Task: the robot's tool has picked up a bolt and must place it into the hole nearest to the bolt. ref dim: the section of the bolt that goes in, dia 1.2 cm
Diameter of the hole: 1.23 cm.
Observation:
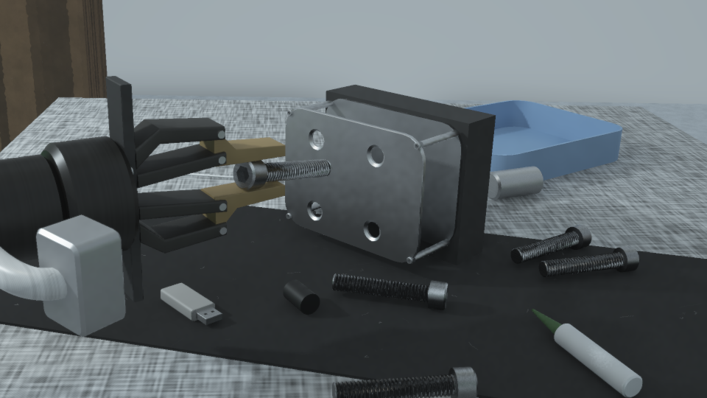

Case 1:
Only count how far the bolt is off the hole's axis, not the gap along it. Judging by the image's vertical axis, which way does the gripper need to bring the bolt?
Down
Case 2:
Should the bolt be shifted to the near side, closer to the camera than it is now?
Yes
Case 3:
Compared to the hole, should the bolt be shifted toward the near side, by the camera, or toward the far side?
Toward the near side, 5.2 mm.
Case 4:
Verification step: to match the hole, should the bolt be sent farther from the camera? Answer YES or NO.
NO
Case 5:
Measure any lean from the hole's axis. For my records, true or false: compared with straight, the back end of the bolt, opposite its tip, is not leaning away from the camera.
True
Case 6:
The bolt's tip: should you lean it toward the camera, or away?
toward
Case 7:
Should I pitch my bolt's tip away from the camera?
No.
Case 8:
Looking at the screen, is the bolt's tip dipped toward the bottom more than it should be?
Yes
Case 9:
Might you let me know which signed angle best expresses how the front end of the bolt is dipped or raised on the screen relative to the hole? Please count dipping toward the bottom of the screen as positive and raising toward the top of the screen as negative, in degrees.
+8°
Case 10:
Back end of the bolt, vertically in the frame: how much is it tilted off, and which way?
8°, up
